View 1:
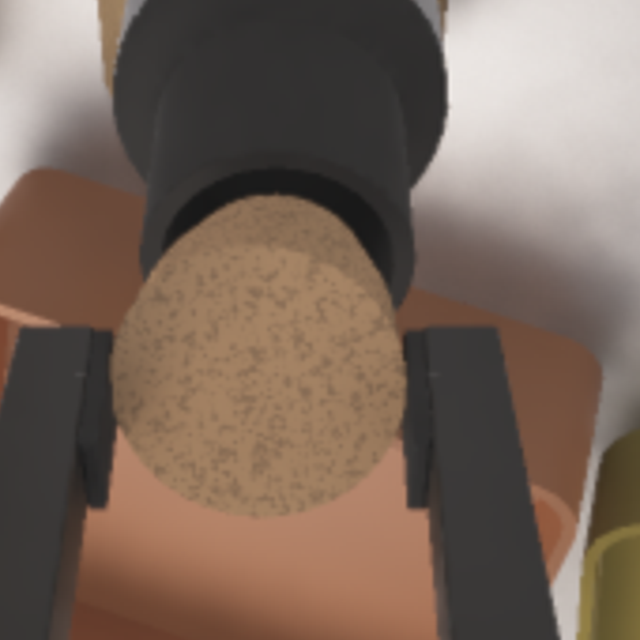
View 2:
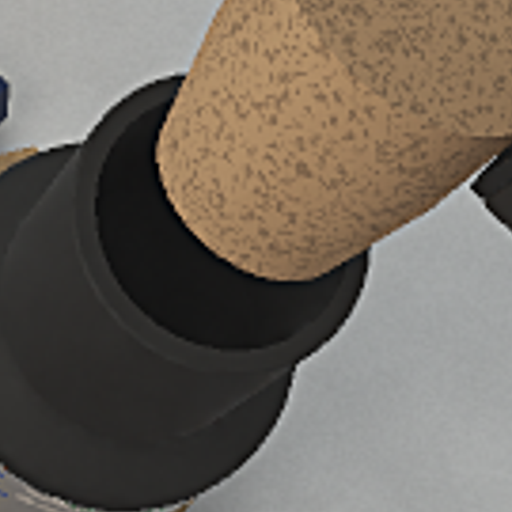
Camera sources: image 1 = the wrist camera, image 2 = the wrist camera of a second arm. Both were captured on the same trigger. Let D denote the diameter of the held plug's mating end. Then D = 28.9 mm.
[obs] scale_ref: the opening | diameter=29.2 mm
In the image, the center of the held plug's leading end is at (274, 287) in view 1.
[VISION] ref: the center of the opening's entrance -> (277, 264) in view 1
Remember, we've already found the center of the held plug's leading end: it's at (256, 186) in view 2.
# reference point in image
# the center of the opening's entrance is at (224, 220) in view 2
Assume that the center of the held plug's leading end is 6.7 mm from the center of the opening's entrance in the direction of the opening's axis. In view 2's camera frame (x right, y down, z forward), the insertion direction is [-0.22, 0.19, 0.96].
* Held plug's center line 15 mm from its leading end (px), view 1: (266, 334)
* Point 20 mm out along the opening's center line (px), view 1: (275, 372)
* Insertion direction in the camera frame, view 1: [0.00, -0.66, 0.75]
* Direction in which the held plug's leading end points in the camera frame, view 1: [0.04, -0.38, 0.92]
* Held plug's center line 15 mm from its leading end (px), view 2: (336, 96)
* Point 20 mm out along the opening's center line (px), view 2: (299, 148)
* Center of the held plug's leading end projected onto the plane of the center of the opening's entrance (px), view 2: (232, 208)
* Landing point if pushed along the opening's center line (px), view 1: (275, 253)

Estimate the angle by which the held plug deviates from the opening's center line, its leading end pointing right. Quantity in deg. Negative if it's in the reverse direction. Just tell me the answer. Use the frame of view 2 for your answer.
-10.7

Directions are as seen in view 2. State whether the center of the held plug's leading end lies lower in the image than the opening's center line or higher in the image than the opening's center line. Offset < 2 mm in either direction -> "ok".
ok

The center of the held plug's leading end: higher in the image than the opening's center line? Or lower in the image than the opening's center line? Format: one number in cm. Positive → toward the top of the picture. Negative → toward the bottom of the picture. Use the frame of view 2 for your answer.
0.14

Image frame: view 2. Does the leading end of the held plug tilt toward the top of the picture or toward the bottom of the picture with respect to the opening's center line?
Down

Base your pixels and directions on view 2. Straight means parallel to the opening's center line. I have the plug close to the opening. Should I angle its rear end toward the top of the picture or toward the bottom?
Bottom

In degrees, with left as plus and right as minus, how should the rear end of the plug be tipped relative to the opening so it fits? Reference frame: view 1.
-3.0°

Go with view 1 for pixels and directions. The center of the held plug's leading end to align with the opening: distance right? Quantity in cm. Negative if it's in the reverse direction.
0.03
